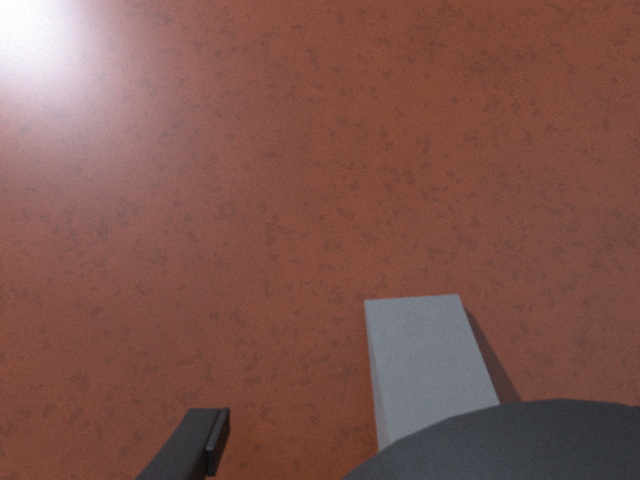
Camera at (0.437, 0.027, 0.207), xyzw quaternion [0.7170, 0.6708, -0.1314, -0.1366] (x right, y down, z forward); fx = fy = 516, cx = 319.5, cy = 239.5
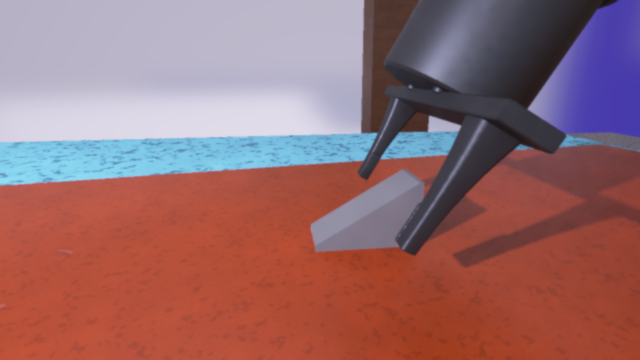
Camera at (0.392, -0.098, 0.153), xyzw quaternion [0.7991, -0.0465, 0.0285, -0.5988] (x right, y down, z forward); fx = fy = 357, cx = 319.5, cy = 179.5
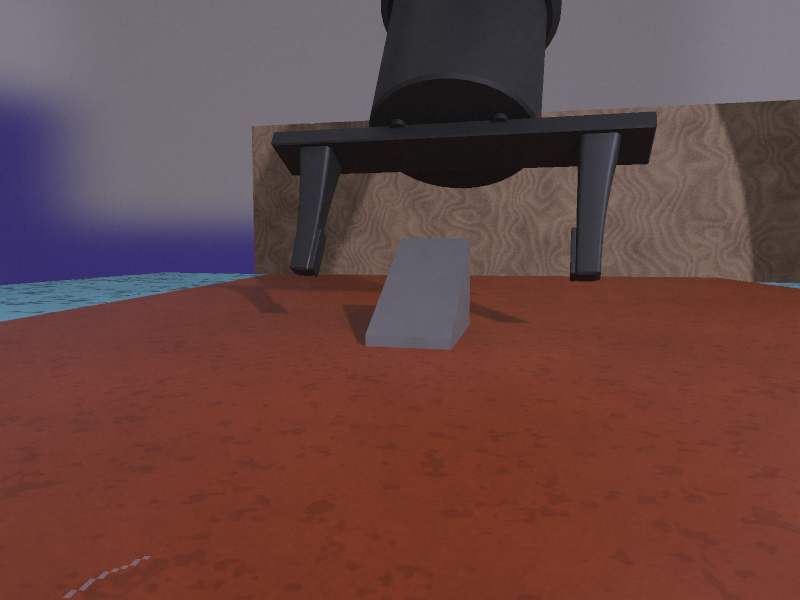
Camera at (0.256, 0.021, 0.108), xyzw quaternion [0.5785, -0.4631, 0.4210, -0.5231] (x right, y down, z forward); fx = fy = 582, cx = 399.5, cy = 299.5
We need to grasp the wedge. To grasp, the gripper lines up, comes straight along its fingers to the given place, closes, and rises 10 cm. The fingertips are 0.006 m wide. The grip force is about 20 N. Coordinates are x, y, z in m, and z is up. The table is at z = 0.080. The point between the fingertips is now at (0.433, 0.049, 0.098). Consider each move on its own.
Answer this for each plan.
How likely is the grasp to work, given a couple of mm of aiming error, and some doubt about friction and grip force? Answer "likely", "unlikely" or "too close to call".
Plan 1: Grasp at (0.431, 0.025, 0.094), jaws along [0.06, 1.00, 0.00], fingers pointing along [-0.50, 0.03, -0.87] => too close to call
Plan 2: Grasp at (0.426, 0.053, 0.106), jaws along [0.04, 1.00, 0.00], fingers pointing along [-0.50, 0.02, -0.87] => unlikely
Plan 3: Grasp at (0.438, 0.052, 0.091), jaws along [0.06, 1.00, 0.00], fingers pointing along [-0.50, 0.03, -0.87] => likely
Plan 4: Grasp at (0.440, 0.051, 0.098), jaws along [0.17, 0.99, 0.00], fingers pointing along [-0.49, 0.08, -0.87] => likely
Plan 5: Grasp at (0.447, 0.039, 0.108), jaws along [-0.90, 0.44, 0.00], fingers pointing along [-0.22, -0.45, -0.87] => unlikely
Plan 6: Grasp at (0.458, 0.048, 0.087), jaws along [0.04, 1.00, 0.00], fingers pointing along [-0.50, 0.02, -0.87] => unlikely
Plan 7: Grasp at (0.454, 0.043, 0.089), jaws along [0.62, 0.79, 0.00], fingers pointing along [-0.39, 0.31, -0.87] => unlikely
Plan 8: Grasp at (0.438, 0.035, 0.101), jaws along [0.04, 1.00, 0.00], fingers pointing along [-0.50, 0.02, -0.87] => likely
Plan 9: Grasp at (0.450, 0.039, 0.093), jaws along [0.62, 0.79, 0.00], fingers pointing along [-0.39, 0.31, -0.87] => unlikely
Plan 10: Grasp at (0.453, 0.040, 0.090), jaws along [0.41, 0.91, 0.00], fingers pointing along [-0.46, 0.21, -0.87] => unlikely
